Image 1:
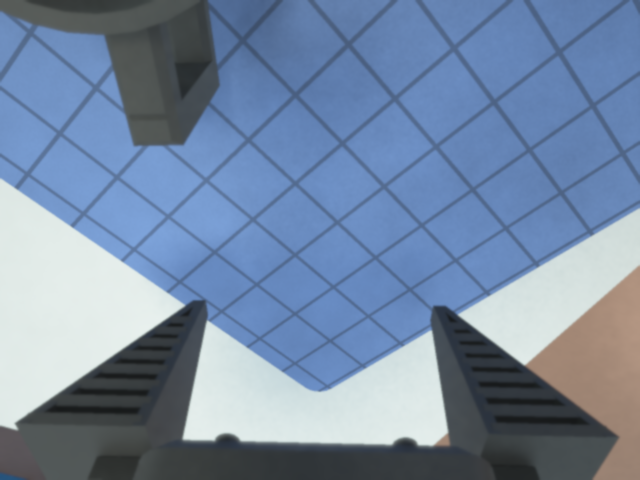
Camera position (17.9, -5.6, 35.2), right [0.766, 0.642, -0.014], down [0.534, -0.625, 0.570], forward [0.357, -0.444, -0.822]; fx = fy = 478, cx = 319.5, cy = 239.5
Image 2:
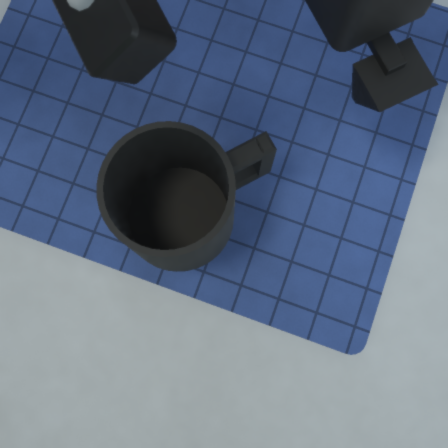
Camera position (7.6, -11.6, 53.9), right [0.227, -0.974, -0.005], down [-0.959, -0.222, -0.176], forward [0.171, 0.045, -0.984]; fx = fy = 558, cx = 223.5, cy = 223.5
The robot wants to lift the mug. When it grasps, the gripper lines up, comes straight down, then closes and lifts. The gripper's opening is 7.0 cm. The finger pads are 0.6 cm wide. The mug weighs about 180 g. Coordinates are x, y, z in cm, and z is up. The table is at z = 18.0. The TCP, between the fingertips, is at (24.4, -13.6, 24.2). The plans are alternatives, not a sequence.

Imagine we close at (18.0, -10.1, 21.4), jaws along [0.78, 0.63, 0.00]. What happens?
It's held firmly, and lifts cleanly.

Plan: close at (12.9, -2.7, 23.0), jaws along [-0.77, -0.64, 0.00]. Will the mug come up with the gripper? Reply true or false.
false

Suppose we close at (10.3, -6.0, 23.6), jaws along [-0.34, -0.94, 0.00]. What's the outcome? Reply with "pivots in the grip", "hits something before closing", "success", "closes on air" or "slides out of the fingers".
slides out of the fingers

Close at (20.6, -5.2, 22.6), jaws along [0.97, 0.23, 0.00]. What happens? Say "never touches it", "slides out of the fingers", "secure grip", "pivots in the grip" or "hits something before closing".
hits something before closing
